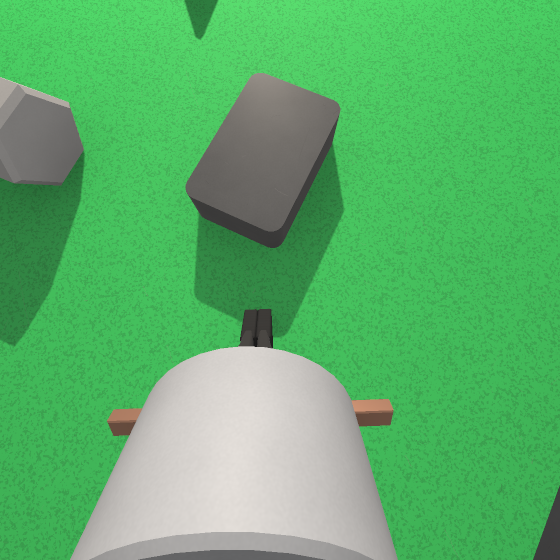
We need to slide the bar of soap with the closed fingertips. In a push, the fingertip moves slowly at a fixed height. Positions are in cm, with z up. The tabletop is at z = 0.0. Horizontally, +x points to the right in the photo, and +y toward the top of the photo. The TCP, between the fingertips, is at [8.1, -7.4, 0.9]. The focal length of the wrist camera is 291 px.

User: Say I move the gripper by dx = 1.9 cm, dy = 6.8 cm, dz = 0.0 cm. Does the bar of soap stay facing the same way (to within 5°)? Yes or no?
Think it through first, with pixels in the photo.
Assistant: The push goes from [259, 323] to [292, 211].
In the photo, it goes mostly up.
The center of mass is at [266, 161].
The push's line passes right of the center of mass.
Pushing up, right of the center of mass, turns it counterclockwise.
Answer: No

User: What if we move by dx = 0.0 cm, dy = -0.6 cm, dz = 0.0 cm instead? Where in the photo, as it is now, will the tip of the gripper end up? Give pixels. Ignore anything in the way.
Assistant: [258, 334]

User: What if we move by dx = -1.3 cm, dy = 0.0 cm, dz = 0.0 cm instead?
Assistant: [236, 323]

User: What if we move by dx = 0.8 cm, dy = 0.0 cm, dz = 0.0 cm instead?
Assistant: [273, 323]

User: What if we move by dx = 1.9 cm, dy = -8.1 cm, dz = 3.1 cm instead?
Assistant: [297, 524]

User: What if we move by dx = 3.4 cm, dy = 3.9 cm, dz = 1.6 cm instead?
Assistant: [321, 249]
